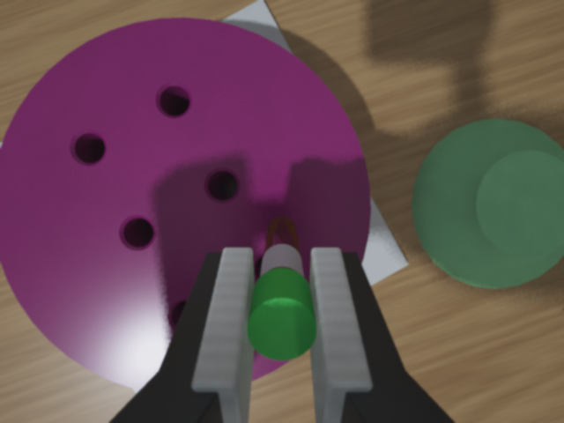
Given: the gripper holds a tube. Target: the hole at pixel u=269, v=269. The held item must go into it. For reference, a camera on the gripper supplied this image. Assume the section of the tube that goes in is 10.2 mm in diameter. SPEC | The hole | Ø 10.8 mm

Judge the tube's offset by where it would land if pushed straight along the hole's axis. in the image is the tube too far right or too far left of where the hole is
too far right
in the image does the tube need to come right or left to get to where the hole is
left
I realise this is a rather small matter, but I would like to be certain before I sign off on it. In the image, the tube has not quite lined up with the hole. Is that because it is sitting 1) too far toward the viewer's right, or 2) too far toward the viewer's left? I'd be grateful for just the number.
1
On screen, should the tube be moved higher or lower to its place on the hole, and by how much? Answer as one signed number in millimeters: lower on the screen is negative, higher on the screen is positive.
-15 mm
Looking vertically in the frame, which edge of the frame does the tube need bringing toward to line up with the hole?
The bottom edge
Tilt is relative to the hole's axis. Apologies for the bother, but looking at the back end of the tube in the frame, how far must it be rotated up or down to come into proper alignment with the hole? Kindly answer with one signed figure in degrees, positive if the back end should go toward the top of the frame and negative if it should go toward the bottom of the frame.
+12°
